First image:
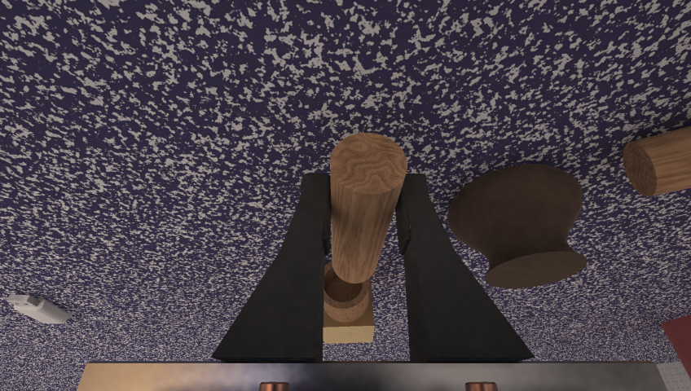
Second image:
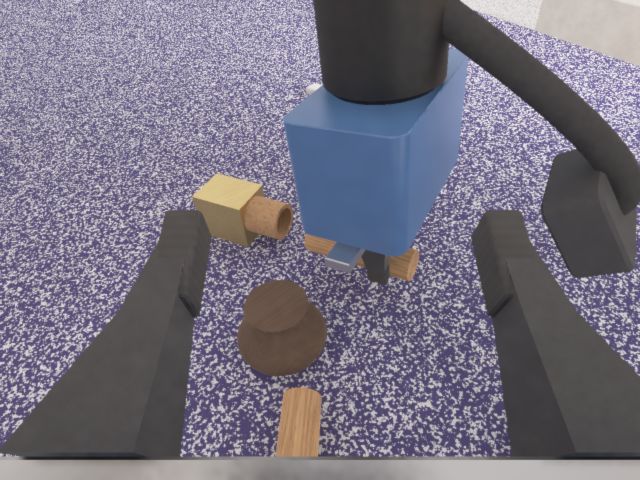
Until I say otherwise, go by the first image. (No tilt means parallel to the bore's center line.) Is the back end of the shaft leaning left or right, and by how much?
Right, 4°
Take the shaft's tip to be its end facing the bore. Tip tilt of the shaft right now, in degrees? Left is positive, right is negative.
+4°
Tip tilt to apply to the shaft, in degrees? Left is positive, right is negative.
-4°
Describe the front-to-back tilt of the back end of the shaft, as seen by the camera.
Leaning toward the camera
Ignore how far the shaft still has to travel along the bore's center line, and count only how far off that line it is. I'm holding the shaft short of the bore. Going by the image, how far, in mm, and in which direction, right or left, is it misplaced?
6.2 mm, right
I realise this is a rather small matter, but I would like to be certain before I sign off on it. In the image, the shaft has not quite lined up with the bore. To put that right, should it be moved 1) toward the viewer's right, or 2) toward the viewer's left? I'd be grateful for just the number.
2
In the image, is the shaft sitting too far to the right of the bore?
Yes
